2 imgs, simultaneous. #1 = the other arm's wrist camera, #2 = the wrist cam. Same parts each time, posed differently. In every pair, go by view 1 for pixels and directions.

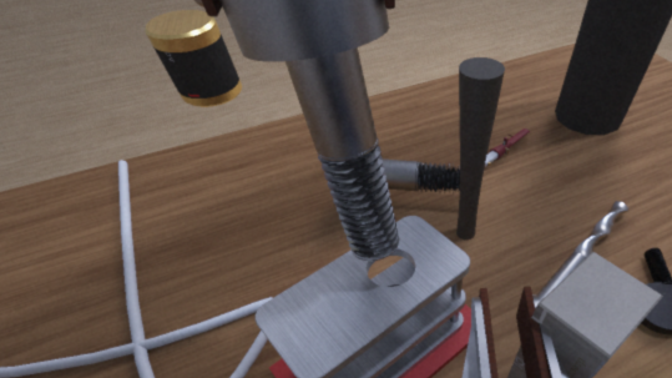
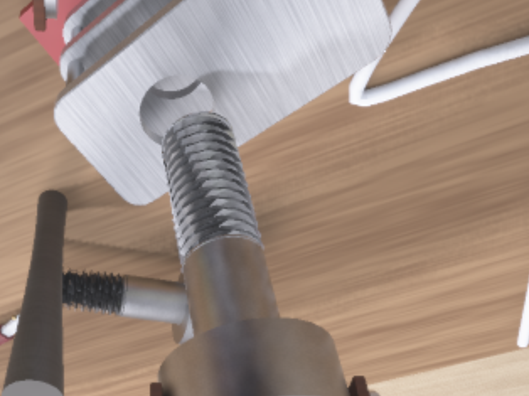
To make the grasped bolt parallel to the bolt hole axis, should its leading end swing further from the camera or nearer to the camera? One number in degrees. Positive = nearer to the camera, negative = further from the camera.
-9
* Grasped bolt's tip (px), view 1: (375,245)
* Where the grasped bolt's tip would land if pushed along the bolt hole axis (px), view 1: (379,267)

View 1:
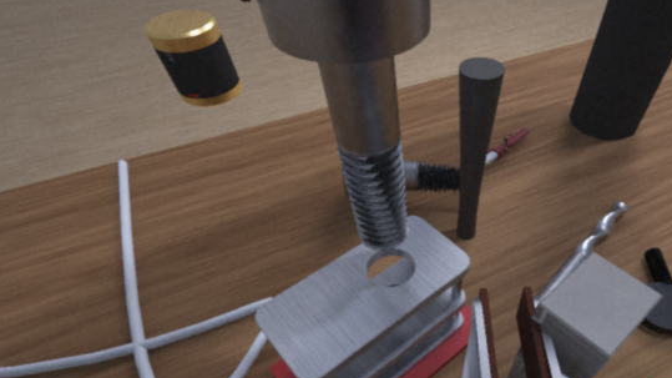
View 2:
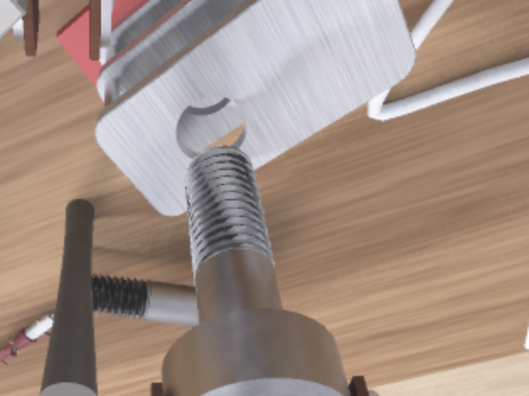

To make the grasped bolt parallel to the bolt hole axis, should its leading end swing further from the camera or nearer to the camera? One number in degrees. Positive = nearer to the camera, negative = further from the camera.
0
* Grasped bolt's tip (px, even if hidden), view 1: (383,232)
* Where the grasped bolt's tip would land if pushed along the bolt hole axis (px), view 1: (388,261)

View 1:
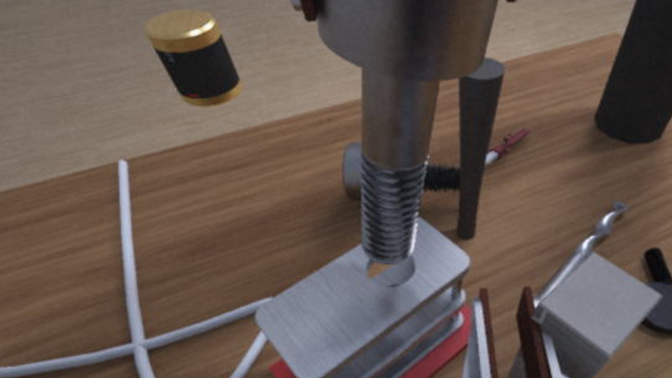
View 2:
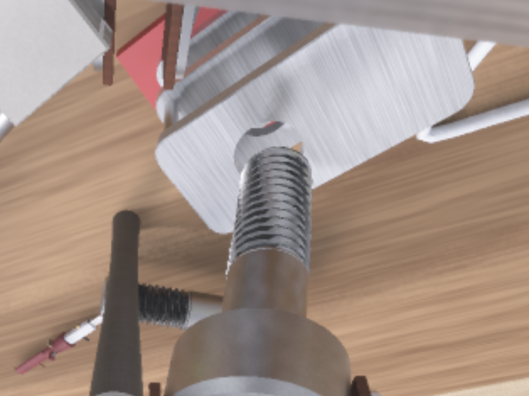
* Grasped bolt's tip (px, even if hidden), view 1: (387,246)
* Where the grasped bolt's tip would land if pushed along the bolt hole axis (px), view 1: (391,275)

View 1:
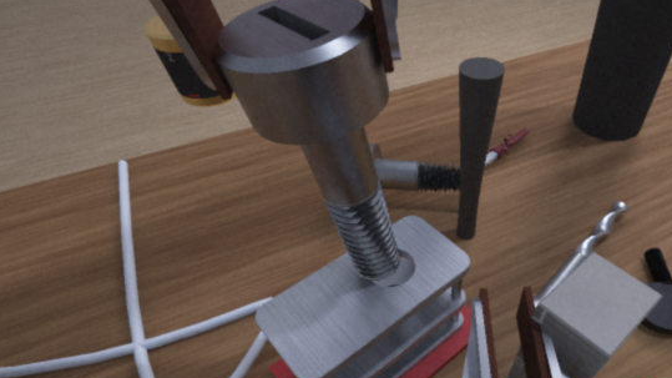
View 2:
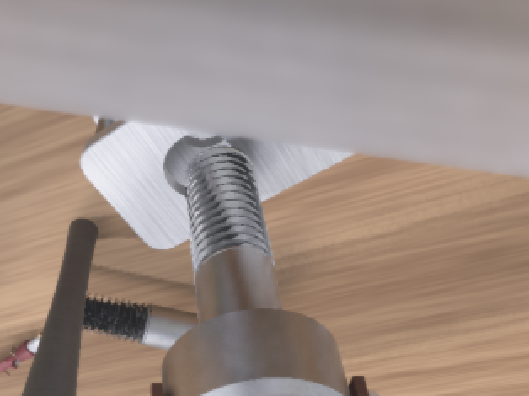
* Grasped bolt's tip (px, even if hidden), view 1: (378,263)
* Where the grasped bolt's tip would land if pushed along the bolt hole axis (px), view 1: (378,265)

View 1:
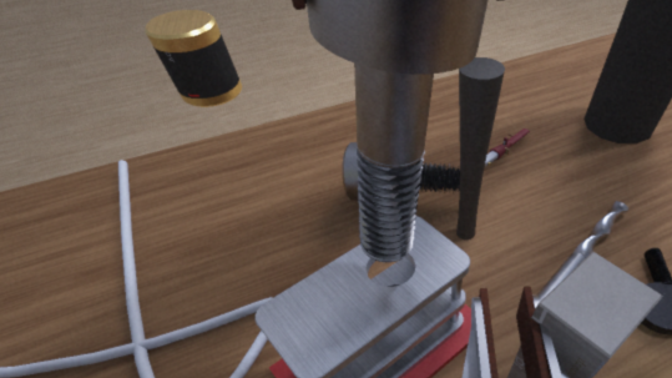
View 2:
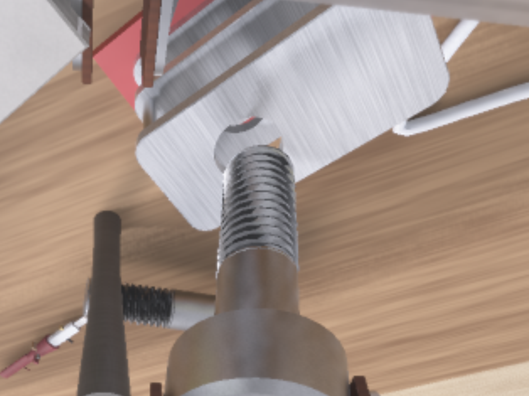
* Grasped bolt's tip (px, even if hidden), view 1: (386,244)
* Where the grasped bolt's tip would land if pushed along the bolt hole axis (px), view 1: (391,274)

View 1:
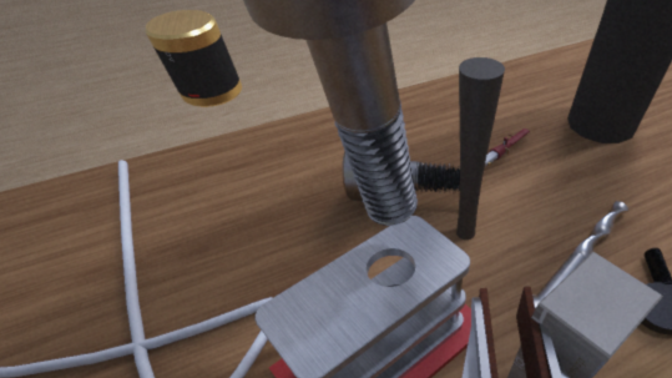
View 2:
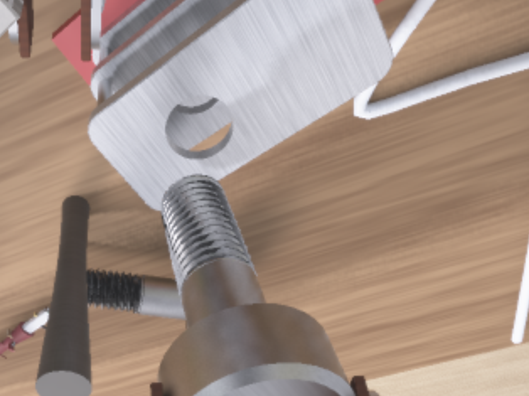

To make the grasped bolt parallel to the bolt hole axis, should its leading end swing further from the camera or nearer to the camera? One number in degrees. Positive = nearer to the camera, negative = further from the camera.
6
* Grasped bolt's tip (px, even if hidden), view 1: (392,206)
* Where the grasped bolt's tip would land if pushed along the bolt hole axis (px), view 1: (397,252)
